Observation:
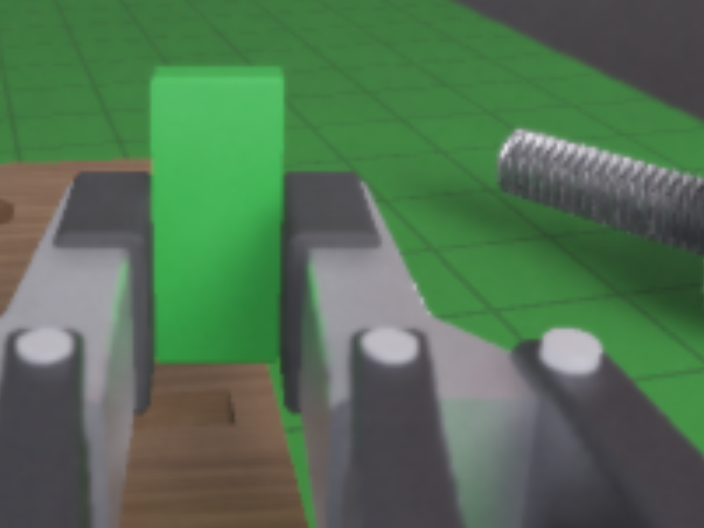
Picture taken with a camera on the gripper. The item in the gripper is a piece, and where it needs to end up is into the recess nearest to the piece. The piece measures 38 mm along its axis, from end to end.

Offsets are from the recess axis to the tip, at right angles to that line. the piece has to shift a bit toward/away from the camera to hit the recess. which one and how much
away, 4.5 mm
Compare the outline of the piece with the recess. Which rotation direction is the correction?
Counterclockwise
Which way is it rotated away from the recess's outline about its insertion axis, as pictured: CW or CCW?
CW
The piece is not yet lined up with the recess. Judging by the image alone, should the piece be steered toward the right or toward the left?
Toward the left
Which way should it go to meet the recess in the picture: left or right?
Left
